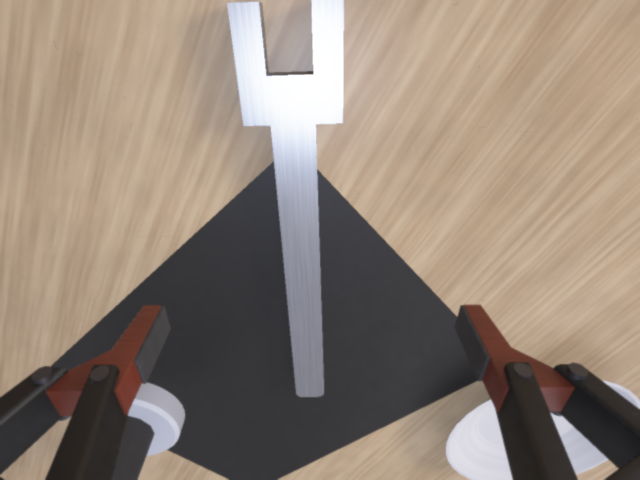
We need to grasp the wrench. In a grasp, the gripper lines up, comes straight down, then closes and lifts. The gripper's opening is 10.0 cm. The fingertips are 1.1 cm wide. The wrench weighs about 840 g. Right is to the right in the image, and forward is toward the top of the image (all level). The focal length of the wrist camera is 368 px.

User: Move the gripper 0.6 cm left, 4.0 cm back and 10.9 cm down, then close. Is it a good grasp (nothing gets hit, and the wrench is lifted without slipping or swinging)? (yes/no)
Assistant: yes

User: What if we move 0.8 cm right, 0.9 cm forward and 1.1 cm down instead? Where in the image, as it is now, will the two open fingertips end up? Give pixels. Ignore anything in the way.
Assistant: [195, 278] and [474, 277]

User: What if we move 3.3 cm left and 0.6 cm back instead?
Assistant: [75, 330] and [360, 329]
